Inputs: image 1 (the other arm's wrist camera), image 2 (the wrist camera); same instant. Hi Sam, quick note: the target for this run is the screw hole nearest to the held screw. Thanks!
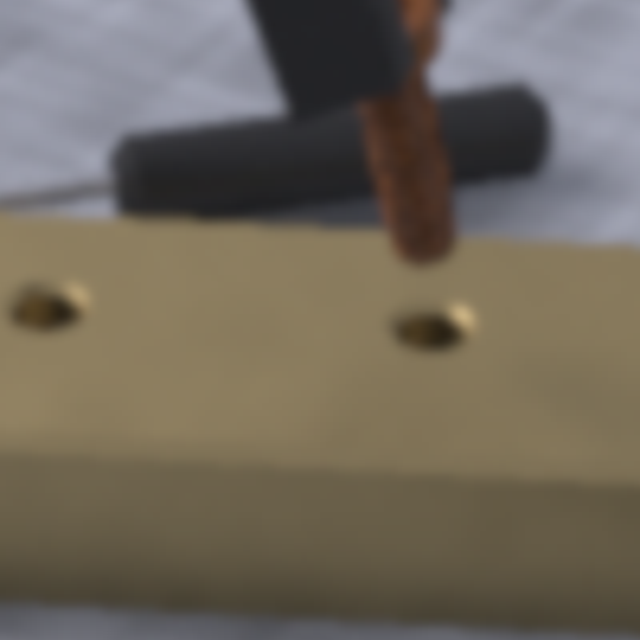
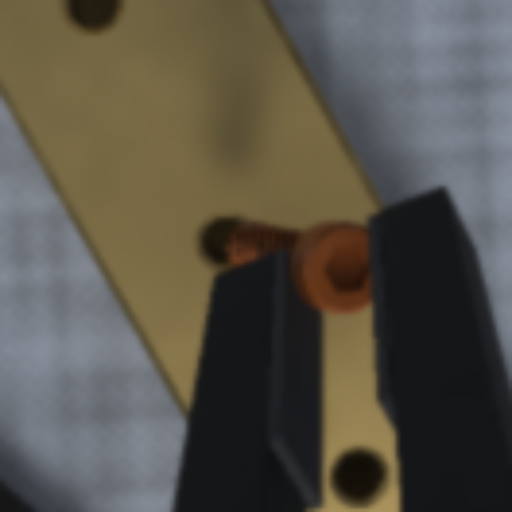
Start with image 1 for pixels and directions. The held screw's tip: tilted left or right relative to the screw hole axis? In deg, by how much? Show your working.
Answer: Tip at (424, 241)
10 mm back along its center line: (409, 163)
If it were straight, that would be at (426, 138)
The difference has a component of 16.6 px left
At about 12.06 px/mm, that's 16.6 / 12.06 = 1.4 mm
Its rear end leans asin(1.4 / 10) = 8° that way, so its tip points right
Answer: 8 degrees right
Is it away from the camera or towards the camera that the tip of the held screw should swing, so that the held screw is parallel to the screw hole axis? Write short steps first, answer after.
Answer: If it were straight, the held screw would be seen about 57° from end-on
It's seen about 40° from end-on
Its rear end leans 57 - 40 = 17° towards the camera, so its tip points away from the camera
Answer: towards
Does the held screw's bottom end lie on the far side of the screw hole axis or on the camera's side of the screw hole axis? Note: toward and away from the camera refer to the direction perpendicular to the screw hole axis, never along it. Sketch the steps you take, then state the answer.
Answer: Tip at (424, 241), screw hole at (431, 325)
Gap along the axis ≈ 10.4 mm
Pushed straight in, it lands at (422, 343)
Its miss has a component of 17.8 px towards the camera
Scale that way ≈ 6.66 px/mm
Offset = 17.8 / 6.66 = 2.7 mm
Answer: camera's side
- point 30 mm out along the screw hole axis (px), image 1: (438, 17)
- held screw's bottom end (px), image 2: (250, 246)
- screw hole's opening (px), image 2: (226, 242)
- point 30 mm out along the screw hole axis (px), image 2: (229, 279)
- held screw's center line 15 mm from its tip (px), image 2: (298, 257)
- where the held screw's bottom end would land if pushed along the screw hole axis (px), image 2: (248, 235)
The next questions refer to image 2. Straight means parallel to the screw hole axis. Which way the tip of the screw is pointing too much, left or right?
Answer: It points too much to the left.
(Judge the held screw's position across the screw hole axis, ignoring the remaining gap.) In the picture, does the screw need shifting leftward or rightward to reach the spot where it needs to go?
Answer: It needs shifting leftward.
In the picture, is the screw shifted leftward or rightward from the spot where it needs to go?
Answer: It's shifted rightward.
